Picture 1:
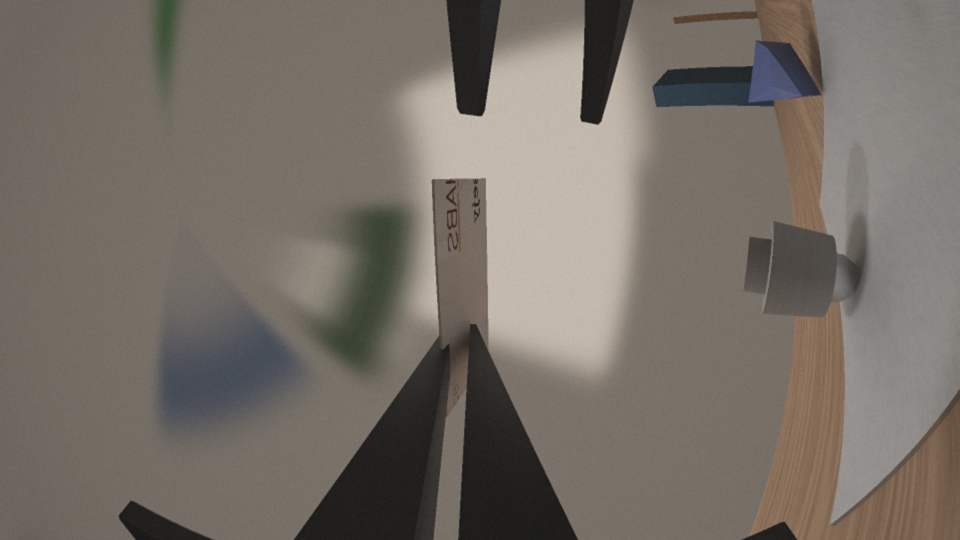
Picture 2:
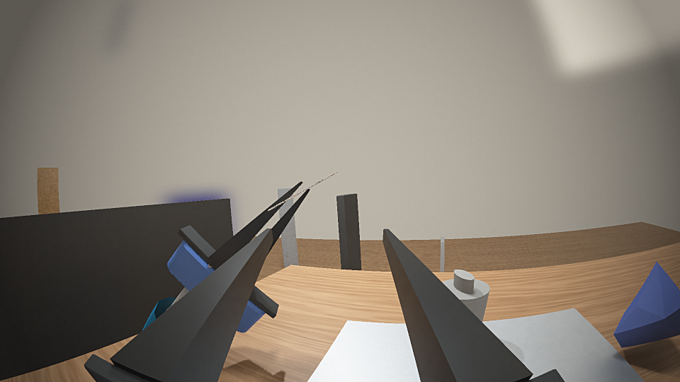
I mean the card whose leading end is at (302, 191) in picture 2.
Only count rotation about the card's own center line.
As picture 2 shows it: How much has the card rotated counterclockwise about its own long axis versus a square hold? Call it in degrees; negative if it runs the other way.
-18
